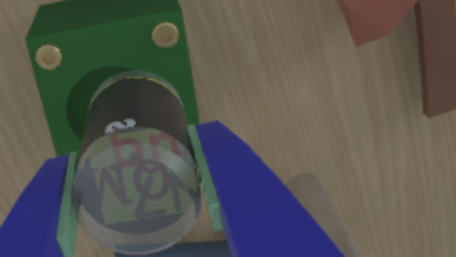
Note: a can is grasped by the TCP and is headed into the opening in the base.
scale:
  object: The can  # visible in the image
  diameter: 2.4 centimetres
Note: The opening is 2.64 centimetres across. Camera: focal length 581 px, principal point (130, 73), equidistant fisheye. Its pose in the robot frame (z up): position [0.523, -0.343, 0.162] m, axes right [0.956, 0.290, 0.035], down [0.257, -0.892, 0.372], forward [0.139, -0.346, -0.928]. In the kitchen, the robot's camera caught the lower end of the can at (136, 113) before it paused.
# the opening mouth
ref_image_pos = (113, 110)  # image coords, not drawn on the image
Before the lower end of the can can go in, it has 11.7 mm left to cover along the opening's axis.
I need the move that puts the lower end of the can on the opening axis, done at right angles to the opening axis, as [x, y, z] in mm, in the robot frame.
[-4.0, -6.3, 0.0]

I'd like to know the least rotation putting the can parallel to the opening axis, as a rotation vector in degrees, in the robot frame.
[3, 4, 0]

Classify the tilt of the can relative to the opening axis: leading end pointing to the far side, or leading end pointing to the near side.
far side

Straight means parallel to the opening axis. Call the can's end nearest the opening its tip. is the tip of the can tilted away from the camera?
yes

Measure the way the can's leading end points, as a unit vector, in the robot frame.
[0.06, -0.06, -1.00]

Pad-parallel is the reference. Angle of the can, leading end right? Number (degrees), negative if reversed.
+2

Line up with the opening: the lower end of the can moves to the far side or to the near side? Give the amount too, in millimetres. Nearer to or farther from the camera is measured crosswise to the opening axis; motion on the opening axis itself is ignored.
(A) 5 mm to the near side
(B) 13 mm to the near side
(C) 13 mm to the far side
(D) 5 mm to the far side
D

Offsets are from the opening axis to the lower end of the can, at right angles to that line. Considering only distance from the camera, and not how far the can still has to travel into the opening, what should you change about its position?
Move it farther from the camera

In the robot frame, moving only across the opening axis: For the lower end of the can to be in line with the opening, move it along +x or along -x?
-x

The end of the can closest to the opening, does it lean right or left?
It leans right.

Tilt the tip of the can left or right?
Left
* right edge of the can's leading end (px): (175, 111)
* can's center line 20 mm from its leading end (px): (136, 145)
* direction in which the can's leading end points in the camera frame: [0.01, -0.30, 0.95]
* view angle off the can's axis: 22 deg
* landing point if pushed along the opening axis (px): (134, 94)
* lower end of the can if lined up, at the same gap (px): (114, 130)
